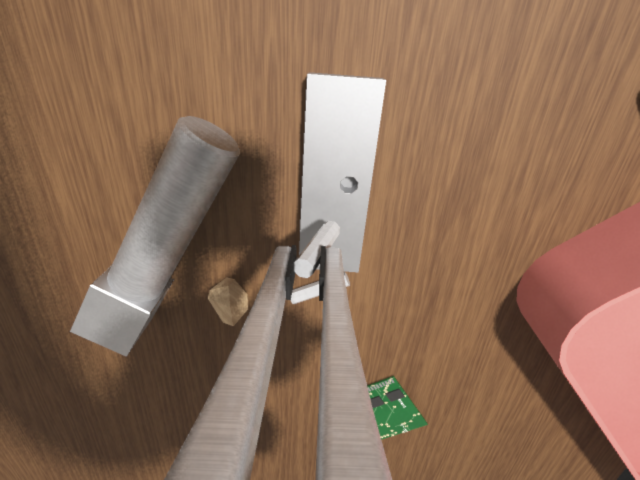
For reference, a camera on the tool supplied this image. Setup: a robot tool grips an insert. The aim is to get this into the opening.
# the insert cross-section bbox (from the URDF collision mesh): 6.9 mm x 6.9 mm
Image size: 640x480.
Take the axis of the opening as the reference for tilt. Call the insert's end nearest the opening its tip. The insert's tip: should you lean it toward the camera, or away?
toward
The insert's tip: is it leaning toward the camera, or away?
away
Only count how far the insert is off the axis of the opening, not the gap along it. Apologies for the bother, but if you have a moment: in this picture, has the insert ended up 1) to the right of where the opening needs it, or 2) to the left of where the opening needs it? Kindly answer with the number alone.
2
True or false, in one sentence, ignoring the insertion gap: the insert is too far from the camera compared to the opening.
True, it is too far from the camera.
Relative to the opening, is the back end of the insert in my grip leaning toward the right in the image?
No
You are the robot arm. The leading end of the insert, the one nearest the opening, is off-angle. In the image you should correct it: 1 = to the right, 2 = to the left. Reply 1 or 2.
2
